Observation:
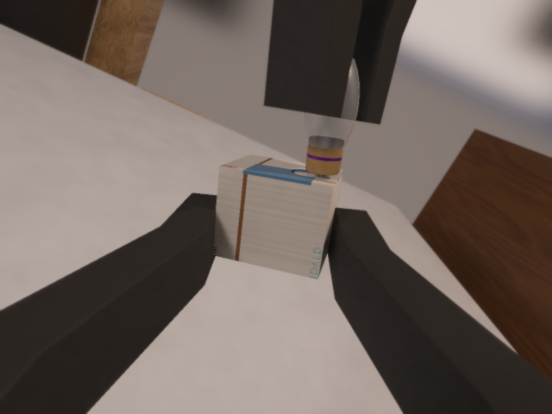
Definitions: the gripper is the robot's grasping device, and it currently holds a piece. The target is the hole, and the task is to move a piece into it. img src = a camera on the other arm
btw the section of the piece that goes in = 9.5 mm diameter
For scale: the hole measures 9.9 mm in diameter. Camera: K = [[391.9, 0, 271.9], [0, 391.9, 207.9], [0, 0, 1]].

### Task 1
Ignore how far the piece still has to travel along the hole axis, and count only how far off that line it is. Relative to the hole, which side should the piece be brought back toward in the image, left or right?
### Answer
Left

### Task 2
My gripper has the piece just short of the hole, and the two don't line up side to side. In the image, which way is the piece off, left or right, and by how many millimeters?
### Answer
Right, 4 mm

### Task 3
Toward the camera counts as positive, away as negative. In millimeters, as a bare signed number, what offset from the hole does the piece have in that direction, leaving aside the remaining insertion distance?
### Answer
3

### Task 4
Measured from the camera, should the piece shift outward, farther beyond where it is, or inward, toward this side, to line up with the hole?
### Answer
Outward

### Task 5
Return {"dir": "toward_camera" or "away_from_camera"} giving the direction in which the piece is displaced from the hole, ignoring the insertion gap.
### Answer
{"dir": "toward_camera"}
